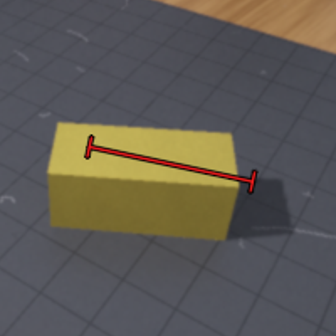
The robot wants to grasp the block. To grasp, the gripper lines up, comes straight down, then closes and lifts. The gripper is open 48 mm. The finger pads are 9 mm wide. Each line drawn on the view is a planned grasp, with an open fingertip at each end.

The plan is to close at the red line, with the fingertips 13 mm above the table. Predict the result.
A finger hits the block on the way in.
